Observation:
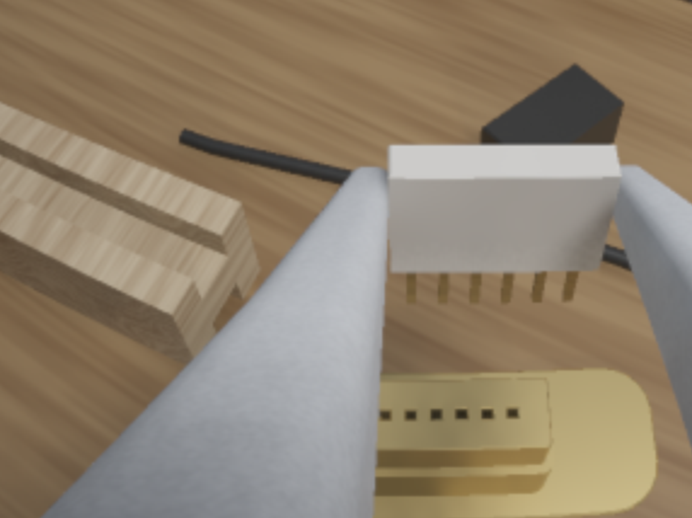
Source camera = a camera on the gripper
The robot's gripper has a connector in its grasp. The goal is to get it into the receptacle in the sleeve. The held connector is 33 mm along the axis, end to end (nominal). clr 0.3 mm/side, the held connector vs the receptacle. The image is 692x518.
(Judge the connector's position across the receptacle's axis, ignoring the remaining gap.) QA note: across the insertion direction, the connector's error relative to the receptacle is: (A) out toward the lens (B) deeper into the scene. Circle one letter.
B

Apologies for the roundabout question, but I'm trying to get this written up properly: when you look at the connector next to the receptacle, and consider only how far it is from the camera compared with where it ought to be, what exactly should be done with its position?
Move it closer to the camera

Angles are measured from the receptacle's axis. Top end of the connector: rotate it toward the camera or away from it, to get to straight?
Toward

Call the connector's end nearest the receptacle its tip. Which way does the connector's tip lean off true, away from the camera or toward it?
Toward

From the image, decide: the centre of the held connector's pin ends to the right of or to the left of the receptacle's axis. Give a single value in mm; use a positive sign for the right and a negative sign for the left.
+5

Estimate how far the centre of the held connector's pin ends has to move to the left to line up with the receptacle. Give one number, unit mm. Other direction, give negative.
+5

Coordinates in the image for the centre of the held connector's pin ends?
(489, 299)

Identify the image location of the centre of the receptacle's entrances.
(448, 413)

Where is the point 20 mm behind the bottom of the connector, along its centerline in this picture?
(498, 222)

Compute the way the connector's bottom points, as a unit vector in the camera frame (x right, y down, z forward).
[0.00, 0.76, 0.65]

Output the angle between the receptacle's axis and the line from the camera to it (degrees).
20.2

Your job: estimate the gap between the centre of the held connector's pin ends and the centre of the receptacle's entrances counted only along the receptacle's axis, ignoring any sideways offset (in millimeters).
42

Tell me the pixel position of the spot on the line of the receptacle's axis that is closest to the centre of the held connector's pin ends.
(456, 324)

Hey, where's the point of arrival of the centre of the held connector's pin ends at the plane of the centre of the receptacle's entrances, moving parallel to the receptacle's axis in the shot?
(475, 393)

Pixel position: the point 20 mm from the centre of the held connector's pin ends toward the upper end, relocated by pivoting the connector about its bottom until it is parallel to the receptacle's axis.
(498, 236)
